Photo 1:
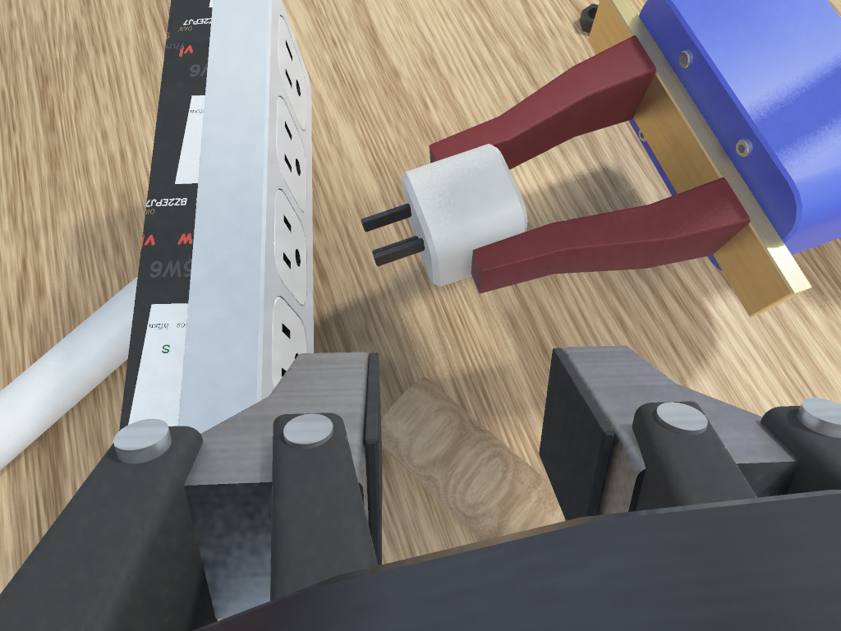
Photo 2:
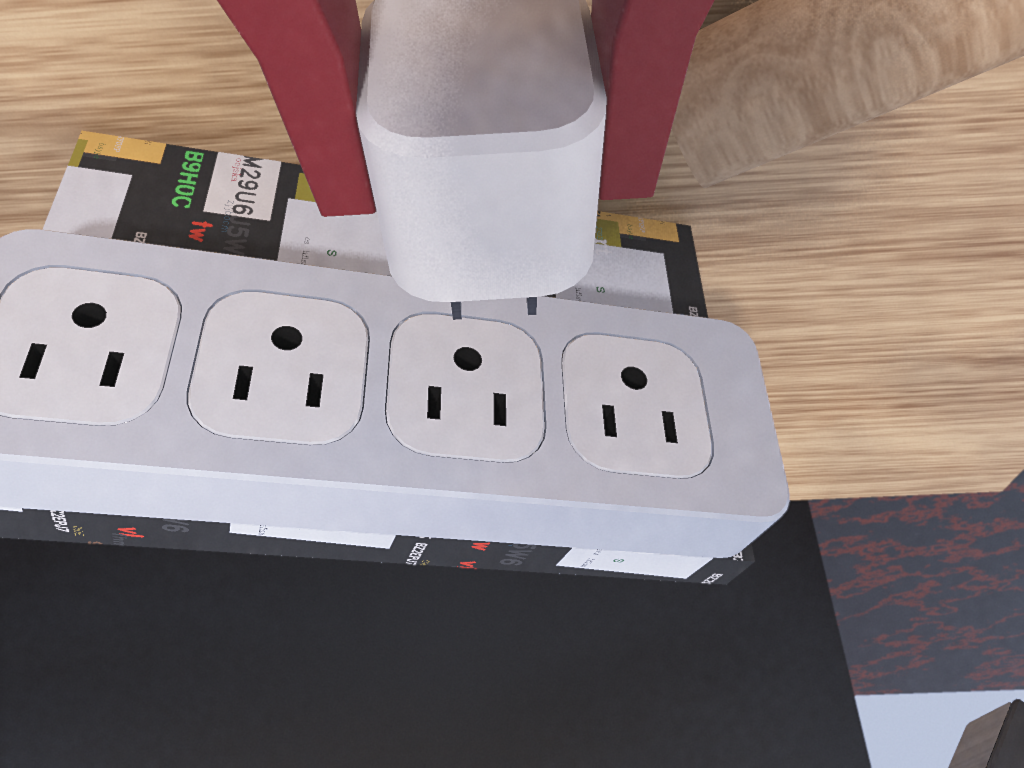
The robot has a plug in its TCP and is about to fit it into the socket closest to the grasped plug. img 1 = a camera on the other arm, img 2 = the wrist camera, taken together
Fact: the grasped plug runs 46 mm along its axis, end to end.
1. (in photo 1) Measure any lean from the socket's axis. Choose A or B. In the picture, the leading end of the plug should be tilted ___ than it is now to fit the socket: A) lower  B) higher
B

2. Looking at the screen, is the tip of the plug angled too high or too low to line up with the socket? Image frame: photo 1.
Too low

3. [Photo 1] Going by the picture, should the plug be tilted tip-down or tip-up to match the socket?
tip-up

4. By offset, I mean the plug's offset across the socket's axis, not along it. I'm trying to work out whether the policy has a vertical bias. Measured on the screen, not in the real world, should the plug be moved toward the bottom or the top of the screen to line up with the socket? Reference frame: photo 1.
Top

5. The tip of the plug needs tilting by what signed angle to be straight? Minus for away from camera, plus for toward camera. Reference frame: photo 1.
-7°

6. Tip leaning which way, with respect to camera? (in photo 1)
Toward the camera.

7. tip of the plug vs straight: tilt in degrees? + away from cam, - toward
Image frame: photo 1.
-7°

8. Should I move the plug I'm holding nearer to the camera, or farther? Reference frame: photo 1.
I should move it nearer.

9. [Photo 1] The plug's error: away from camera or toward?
Away from the camera.

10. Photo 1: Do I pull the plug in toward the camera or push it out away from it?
Pull it in toward the camera, 5.3 mm.
